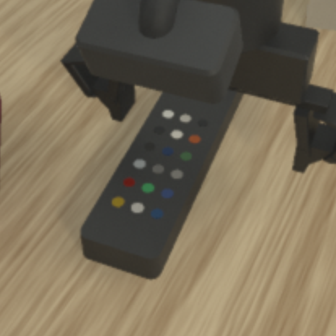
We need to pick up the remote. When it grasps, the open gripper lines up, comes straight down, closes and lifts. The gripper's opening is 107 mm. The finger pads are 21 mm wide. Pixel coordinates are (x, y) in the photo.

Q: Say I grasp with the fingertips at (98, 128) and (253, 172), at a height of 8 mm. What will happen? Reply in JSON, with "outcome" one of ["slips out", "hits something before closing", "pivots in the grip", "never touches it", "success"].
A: {"outcome": "success"}
